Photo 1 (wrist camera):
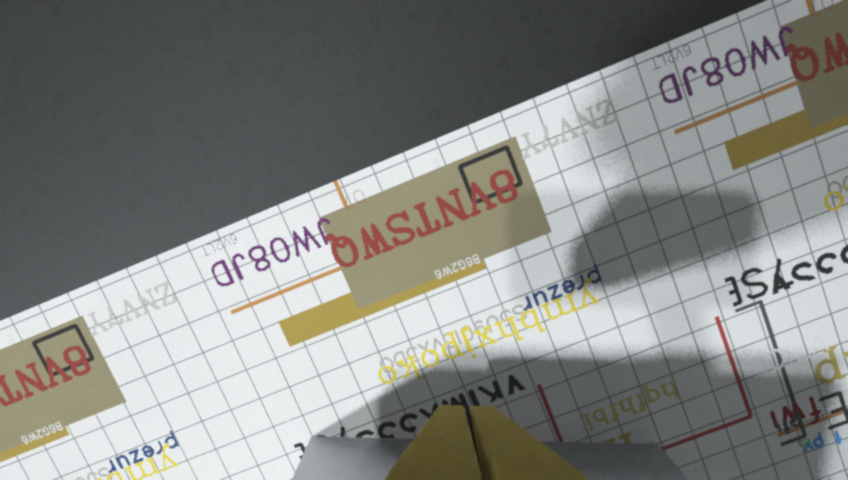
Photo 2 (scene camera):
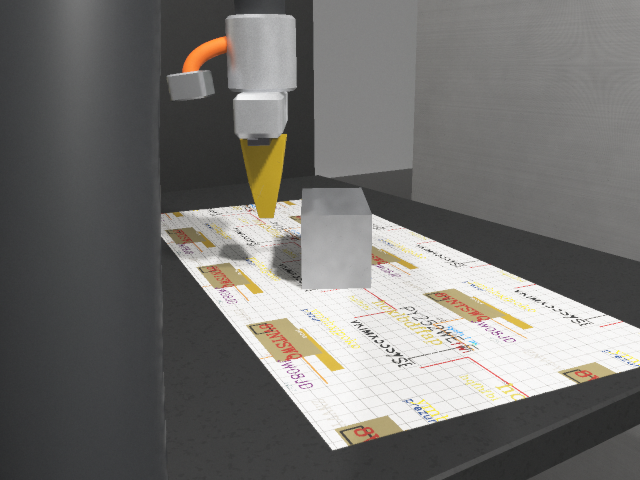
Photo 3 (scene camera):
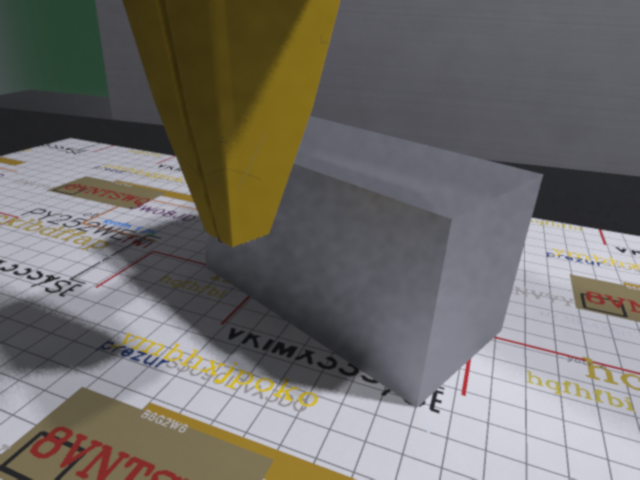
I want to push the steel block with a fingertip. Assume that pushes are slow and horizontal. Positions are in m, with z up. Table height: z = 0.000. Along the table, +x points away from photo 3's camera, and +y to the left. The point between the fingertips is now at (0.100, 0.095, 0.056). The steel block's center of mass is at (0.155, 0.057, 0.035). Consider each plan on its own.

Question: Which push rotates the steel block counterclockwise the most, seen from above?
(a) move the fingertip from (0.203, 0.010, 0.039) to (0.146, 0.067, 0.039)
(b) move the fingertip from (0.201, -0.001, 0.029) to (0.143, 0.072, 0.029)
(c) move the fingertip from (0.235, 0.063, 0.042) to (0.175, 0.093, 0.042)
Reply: (c)

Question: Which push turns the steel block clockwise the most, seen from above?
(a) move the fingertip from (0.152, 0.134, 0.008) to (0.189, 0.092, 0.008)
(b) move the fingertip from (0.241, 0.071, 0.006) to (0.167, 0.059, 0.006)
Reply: (a)

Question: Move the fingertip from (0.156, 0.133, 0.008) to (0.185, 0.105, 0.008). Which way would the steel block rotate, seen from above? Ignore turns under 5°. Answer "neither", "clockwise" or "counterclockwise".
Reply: clockwise
